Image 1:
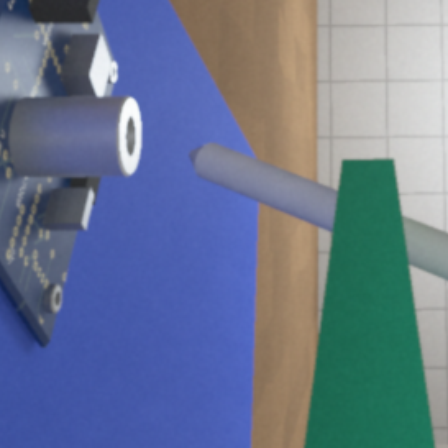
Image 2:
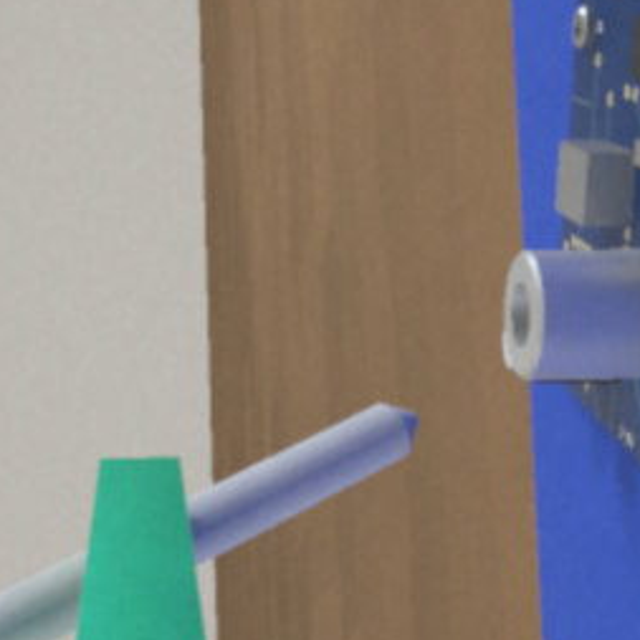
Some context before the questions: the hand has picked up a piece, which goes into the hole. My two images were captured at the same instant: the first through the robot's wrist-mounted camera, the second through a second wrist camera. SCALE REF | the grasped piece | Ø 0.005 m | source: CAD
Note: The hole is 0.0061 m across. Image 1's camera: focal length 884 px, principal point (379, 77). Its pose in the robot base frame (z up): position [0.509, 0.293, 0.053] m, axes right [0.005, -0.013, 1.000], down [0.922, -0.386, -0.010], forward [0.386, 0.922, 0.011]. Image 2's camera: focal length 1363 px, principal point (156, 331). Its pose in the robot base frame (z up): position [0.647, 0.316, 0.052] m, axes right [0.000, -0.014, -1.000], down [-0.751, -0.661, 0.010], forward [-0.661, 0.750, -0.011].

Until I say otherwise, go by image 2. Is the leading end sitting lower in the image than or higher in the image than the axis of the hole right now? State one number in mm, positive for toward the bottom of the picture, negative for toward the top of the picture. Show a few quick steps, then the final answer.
Leading end at (415, 417), hole at (520, 315)
Gap along the axis ≈ 10.9 mm
Pushed straight in, it lands at (541, 416)
Its miss has a component of 101.5 px toward the bottom of the picture
Scale that way ≈ 11.3 px/mm
Offset = 101.5 / 11.3 = 9.0 mm
Answer: +9.0
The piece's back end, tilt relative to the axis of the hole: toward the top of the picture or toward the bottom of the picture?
Down
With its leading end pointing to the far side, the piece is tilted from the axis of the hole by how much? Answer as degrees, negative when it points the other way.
+28
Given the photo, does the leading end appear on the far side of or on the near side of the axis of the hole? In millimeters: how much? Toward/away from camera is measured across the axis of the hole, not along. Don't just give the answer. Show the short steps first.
Image 2: leading end at (415, 417), hole at (520, 315)
Image 1: leading end at (191, 153), hole at (130, 136)
Let g be the gap along the axis, d the offset away from image 2's camera, and s the offset downward in image 2
s ≈ 9.0 mm
In image 2 it looks 8.8 mm out along the axis: 0.96 g + 0.27 d - 0.01 s = 8.8
In image 1 it looks 2.5 mm across the axis (down is positive): -0.94 d - 0.35 s = 2.5
Solving: g = 11.0 mm, d = -6.0 mm
Answer: Near side, 6.0 mm
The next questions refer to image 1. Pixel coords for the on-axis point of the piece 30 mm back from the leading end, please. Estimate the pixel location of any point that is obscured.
(378, 228)
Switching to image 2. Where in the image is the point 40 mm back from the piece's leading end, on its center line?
(12, 624)
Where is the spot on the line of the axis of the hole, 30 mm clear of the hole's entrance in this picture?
(190, 318)
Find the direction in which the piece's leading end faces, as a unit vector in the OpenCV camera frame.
[0.82, -0.35, 0.46]
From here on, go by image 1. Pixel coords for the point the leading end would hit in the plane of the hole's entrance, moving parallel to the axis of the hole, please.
(109, 154)
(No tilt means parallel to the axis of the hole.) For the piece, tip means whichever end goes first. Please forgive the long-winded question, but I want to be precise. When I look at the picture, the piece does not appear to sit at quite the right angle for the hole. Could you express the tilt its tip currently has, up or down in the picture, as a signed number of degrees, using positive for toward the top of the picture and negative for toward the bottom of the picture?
+17°
